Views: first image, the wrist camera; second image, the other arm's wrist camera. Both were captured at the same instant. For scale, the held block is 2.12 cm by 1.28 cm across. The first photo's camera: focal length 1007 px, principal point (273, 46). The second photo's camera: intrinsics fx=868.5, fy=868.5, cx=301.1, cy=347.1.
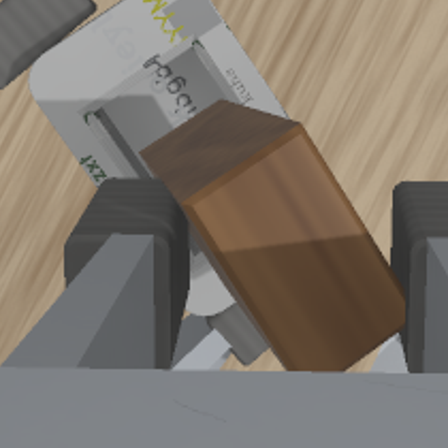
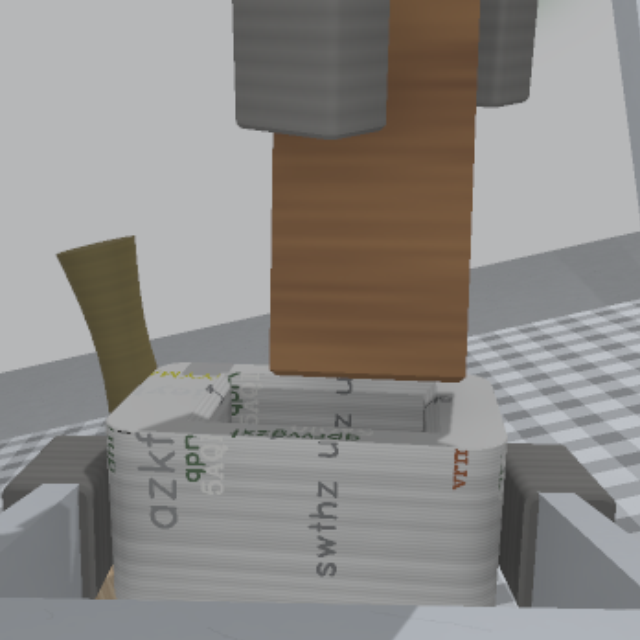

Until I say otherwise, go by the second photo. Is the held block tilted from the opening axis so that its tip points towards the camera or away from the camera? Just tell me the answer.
Towards

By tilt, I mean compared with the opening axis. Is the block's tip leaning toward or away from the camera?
It's leaning toward the camera.

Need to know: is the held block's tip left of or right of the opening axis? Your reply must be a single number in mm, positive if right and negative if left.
6

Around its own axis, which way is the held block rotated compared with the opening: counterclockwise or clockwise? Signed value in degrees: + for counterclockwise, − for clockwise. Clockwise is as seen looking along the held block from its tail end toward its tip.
-2.1

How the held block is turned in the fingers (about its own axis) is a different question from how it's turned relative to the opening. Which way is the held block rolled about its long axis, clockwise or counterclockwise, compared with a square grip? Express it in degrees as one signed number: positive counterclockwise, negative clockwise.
32.8
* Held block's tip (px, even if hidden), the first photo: (221, 191)
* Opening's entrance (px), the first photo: (193, 154)
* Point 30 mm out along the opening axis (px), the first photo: (196, 211)
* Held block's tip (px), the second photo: (370, 372)
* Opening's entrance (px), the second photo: (320, 399)
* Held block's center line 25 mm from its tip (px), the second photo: (376, 151)
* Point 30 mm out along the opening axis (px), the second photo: (323, 133)
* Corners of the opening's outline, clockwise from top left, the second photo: (230, 375), (424, 383), (426, 427), (201, 417)
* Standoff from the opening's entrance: 3 mm
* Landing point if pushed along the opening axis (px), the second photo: (369, 399)
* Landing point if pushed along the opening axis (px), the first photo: (220, 185)
